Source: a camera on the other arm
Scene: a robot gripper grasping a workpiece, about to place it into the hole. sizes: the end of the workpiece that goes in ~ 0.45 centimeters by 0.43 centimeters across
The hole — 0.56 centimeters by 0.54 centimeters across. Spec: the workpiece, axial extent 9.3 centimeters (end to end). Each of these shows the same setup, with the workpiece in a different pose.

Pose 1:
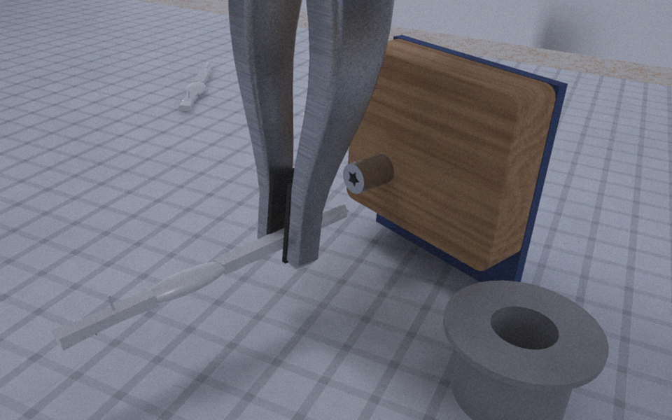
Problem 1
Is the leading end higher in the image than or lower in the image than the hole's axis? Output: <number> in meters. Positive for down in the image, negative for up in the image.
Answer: 0.0089

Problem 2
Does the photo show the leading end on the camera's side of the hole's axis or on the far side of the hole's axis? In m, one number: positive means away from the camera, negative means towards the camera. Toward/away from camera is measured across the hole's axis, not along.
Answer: -0.0041

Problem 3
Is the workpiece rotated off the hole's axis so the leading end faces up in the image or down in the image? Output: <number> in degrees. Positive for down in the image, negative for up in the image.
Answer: -3
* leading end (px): (344, 209)

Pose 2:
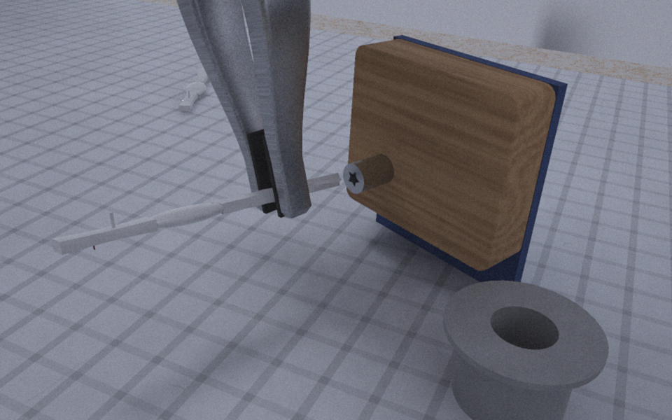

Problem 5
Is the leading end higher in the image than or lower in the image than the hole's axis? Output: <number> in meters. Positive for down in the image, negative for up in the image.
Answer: -0.0016

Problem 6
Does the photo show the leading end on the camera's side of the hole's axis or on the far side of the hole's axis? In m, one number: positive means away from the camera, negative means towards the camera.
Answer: 0.0026

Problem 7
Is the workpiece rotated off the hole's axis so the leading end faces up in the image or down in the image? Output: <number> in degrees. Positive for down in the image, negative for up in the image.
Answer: 4
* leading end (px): (337, 179)

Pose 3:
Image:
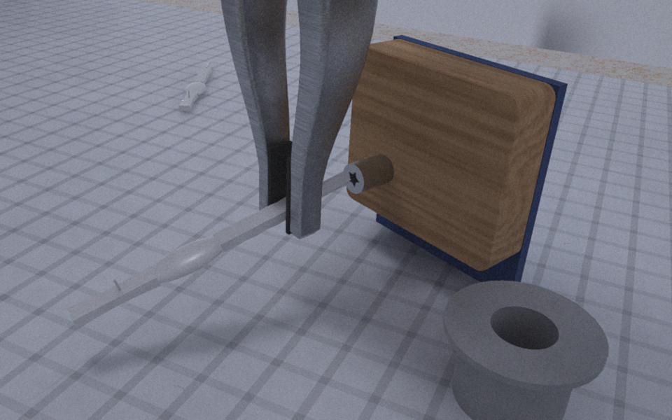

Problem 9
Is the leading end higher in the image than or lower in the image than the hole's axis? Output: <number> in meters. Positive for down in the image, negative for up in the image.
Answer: -0.0013

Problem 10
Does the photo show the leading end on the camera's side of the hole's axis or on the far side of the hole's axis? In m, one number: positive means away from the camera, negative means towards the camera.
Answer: -0.0056

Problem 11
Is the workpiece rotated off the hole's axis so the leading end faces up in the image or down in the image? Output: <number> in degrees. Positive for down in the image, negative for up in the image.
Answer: -8
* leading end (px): (347, 176)
